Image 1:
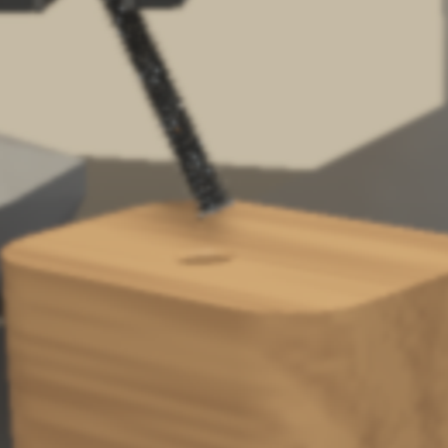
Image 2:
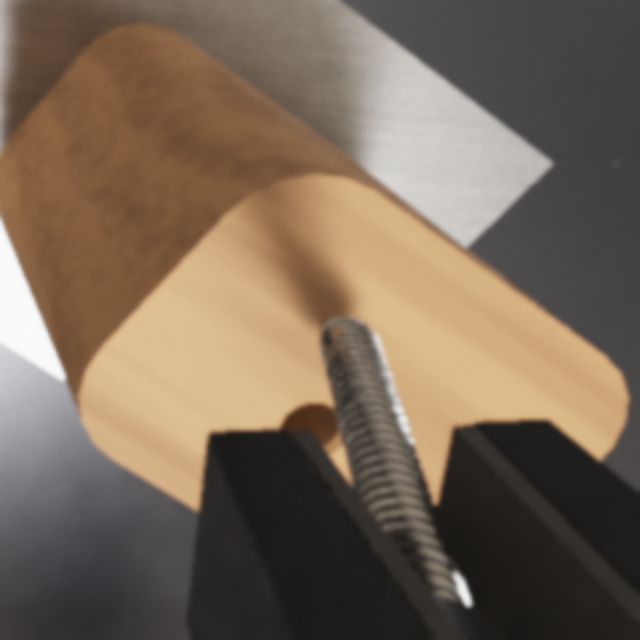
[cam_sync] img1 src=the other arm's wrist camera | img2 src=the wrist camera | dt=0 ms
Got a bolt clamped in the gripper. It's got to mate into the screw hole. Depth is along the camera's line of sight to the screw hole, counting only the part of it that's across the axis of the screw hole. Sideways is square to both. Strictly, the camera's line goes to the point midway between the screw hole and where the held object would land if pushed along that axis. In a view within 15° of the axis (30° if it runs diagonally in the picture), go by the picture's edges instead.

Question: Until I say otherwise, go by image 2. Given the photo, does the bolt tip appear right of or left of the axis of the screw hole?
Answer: right
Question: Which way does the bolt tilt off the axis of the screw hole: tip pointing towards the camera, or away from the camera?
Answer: away
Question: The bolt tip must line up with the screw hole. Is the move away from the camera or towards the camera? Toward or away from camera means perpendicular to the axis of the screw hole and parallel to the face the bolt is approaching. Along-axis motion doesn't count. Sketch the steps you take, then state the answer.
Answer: Image 2: tip at (347, 339), screw hole at (313, 431)
Image 1: tip at (217, 212), screw hole at (204, 256)
Let g be the gap along the axis, d the offset away from image 2's camera, and s the offset to the right in image 2
s ≈ 6.4 mm
In image 2 it looks -3.9 mm out along the axis: 0.75 g + 0.66 d - 0.03 s = -3.9
In image 1 it looks 4.1 mm out along the axis: 0.97 g - 0.21 d + 0.13 s = 4.1
Solving: g = 1.7 mm, d = -7.6 mm
Final answer: away
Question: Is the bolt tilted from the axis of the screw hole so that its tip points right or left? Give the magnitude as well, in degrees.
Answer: 15° right
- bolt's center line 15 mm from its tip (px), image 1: (148, 64)
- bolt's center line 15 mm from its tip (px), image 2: (385, 470)
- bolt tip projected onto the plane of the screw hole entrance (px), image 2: (334, 324)
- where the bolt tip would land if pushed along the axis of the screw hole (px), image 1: (217, 230)
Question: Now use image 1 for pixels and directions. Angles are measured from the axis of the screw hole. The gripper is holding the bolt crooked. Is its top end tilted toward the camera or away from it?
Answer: away
